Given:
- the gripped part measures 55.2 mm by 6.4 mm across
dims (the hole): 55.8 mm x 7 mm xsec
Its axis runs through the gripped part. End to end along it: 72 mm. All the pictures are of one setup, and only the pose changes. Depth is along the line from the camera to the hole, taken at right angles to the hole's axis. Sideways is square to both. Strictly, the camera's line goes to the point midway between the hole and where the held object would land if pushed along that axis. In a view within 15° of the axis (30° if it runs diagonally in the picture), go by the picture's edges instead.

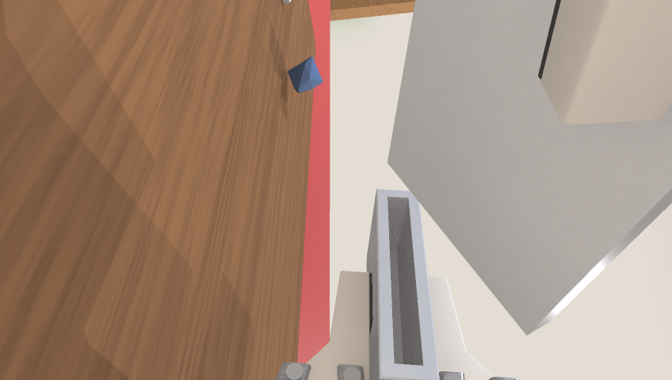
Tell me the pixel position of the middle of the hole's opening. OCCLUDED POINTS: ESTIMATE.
x=402, y=267
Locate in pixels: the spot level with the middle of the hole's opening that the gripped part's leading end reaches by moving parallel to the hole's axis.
x=440, y=277
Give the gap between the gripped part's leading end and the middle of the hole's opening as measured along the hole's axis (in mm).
20.1 mm

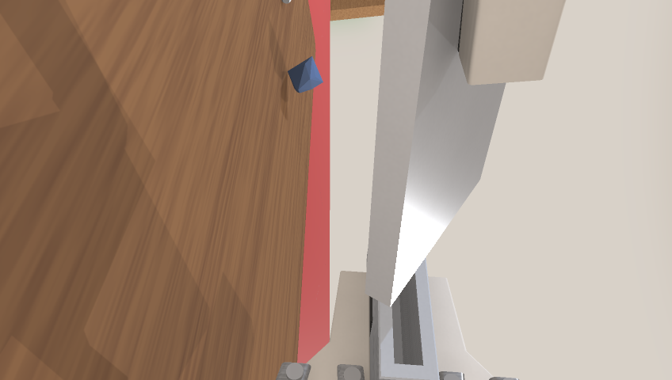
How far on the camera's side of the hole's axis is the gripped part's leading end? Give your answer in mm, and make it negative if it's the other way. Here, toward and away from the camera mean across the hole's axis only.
-2.7
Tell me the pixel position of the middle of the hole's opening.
x=402, y=267
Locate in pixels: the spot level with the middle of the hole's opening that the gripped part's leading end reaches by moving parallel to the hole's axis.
x=420, y=264
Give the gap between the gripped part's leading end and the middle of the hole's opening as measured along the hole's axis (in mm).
16.2 mm

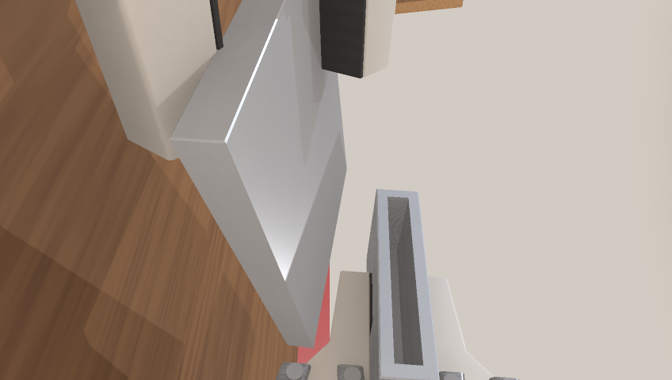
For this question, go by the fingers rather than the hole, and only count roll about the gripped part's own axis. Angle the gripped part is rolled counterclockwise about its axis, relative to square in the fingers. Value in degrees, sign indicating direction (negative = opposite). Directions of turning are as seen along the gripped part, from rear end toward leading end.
29.5
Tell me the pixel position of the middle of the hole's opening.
x=402, y=267
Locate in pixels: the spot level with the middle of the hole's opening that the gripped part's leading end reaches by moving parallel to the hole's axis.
x=321, y=260
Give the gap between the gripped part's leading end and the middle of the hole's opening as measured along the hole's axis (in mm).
7.1 mm

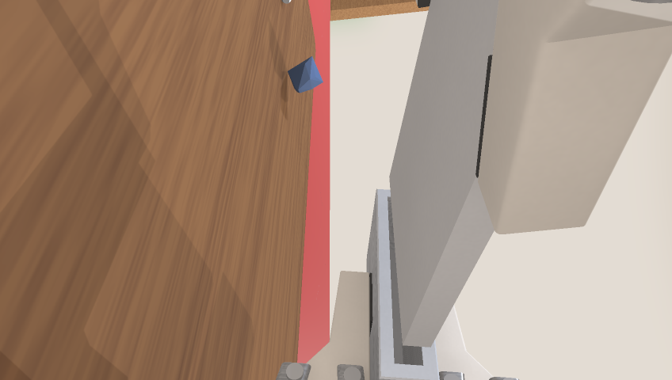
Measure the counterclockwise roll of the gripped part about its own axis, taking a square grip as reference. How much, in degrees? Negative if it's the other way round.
-2.2
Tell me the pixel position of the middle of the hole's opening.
x=402, y=267
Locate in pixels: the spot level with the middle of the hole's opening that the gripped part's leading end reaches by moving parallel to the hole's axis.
x=401, y=267
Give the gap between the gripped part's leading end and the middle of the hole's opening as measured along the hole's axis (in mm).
8.9 mm

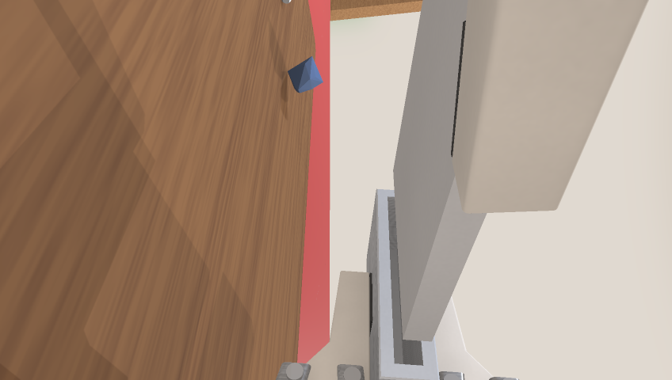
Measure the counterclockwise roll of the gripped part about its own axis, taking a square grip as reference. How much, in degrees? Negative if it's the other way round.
0.0
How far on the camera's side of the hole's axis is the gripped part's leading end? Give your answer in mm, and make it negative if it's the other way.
0.0
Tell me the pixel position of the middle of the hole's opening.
x=402, y=267
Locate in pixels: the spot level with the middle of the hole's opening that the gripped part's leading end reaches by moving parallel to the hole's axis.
x=402, y=267
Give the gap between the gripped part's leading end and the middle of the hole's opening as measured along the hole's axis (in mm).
11.9 mm

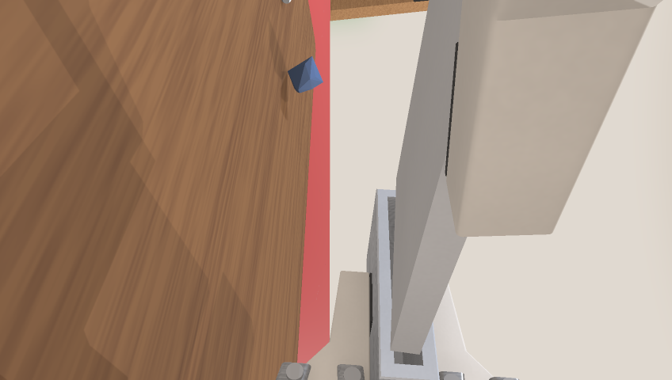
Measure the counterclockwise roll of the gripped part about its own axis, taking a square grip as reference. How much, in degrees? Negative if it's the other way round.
-3.9
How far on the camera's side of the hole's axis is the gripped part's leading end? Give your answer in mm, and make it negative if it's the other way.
2.6
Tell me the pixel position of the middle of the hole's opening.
x=402, y=267
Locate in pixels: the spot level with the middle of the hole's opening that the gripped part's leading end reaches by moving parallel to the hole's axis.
x=400, y=274
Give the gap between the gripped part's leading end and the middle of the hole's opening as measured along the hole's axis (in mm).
10.9 mm

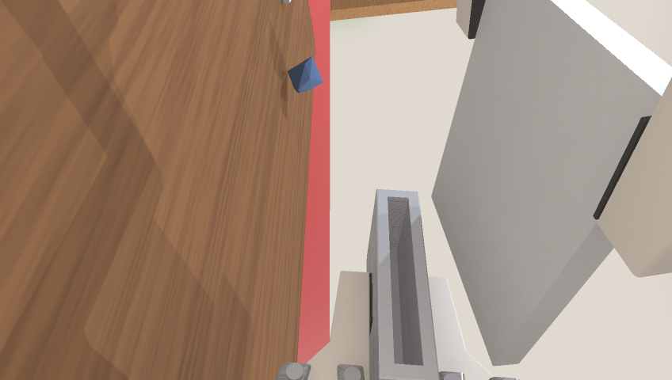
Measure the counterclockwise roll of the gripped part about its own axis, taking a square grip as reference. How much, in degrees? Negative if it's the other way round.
0.0
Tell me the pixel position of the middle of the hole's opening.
x=402, y=267
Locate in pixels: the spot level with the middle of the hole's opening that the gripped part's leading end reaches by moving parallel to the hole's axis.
x=465, y=272
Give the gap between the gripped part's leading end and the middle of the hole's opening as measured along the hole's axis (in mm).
2.6 mm

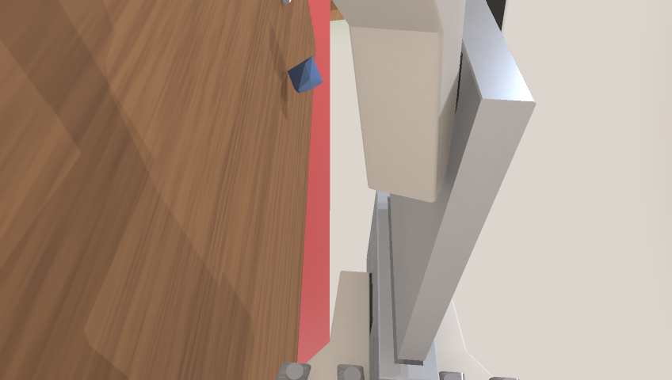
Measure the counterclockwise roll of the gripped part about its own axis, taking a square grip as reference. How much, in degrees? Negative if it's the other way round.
21.7
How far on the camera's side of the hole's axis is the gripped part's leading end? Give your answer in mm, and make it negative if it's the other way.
0.2
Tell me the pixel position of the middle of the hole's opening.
x=402, y=267
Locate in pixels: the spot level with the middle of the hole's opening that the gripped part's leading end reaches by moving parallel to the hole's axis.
x=403, y=268
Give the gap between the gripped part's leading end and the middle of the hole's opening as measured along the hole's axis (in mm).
2.5 mm
